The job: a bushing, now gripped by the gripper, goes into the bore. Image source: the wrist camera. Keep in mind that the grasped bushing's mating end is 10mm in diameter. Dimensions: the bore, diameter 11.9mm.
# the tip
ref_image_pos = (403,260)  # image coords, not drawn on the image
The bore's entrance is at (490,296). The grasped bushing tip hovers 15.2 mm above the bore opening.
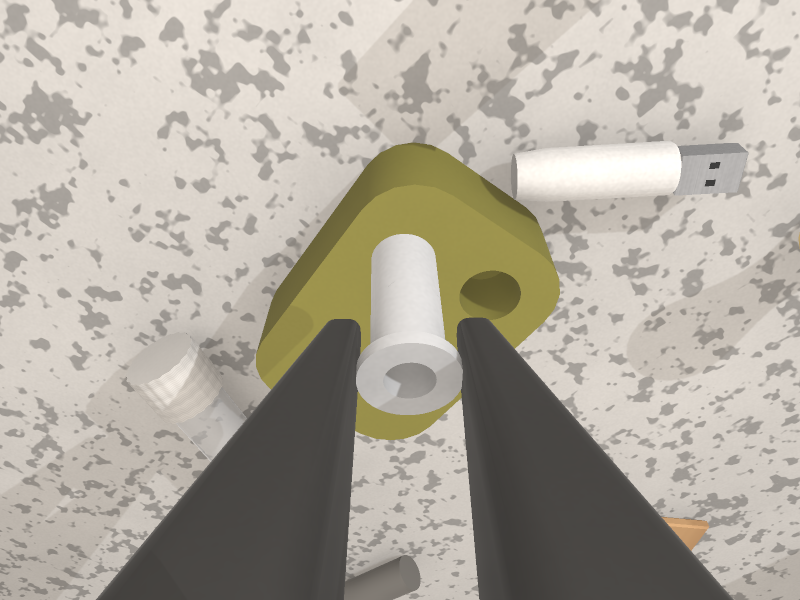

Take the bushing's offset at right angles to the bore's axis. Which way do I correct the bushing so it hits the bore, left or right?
right

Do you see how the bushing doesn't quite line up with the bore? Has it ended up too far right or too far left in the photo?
It's ended up too far left.

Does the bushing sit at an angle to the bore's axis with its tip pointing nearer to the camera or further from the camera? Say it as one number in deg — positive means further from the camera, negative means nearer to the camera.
-4.7

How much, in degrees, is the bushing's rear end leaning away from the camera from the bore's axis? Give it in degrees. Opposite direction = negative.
+4.7

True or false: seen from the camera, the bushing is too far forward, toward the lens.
True
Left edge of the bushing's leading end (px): (371,264)
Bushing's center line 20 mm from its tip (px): (408,353)
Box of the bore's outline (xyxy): [459, 270, 520, 320]
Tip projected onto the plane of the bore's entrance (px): (403,213)
